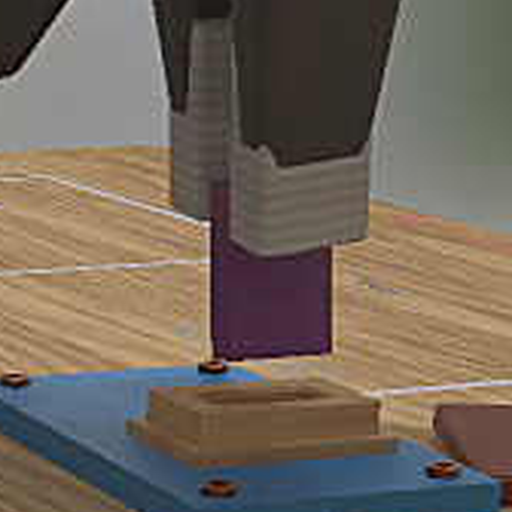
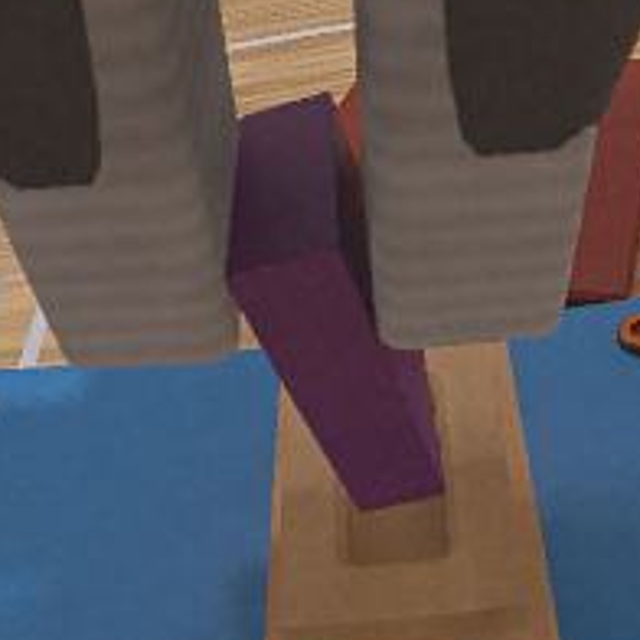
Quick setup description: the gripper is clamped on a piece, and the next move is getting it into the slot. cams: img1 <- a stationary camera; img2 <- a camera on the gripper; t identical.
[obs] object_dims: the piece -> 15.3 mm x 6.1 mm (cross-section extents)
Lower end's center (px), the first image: x=271, y=356
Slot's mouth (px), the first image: x=263, y=395
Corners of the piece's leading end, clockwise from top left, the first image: x=210, y=359, x=309, y=351, x=333, y=354, x=232, y=361
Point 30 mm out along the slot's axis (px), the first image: x=276, y=161
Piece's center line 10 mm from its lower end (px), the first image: x=271, y=278
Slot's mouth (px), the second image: x=392, y=463
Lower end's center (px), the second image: x=392, y=416
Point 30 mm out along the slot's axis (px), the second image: x=311, y=134
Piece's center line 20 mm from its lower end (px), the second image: x=297, y=208
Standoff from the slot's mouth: 5.2 mm
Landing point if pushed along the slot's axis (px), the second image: x=401, y=456
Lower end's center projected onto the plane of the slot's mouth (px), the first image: x=269, y=396
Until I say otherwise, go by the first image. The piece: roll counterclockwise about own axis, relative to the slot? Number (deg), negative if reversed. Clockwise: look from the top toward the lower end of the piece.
+3
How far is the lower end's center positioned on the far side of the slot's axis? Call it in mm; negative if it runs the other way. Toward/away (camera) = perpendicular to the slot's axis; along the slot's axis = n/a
-0.4
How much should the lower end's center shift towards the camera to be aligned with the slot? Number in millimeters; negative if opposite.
-0.4
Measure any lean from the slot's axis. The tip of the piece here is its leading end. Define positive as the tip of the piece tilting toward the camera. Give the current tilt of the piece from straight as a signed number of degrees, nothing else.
7
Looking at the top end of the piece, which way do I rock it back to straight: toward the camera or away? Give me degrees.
Toward the camera, 7°
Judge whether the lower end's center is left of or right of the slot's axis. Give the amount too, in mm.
Right, 0.8 mm
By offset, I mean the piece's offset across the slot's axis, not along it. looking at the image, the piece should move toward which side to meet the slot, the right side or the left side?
the left side
